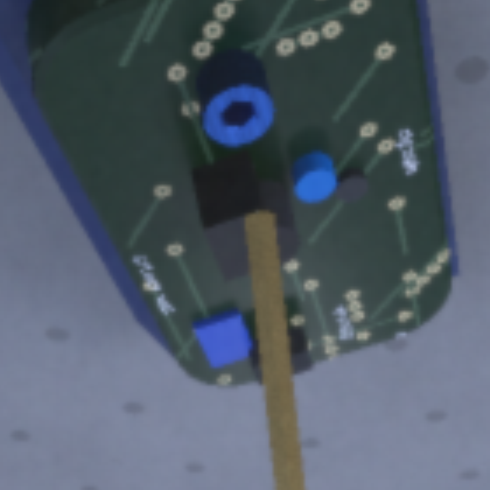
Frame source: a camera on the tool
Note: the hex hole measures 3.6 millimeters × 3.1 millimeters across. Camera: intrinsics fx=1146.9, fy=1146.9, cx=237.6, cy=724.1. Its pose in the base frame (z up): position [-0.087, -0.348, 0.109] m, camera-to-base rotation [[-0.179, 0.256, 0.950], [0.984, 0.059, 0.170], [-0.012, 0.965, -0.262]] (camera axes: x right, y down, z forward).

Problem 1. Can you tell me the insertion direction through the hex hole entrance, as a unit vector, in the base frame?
[0.08, -0.18, -0.98]
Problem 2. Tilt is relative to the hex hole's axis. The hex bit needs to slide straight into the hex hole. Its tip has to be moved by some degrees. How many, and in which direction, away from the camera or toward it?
13 degrees, away from the camera.
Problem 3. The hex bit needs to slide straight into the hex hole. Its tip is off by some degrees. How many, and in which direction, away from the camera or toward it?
13 degrees, toward the camera.
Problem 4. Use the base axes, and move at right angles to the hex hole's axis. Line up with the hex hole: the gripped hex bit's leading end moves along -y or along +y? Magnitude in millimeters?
+y, 1.5 mm
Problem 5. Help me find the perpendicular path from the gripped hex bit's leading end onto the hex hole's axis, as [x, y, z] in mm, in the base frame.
[3.2, 1.5, 0.0]
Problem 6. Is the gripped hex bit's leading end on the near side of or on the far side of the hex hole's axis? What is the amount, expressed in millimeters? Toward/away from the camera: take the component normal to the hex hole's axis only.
near side, 3.5 mm
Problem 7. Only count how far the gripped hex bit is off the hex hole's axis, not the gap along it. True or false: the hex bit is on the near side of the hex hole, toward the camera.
True
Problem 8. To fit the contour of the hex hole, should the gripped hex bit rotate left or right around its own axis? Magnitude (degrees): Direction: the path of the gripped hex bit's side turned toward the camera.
Hard to tell from this view: probably between 36° left and 3° left. I'd look again from closer, or from another side.
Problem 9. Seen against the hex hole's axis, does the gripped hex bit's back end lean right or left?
left
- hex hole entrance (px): x=239, y=116
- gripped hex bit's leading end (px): x=259, y=217
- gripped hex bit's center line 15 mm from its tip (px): x=276, y=370
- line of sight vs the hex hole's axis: 45°
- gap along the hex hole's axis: 15.9 mm
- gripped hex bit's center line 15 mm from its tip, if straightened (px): x=289, y=349
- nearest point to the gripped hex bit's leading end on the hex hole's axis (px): x=267, y=241
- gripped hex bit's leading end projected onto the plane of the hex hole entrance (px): x=230, y=89
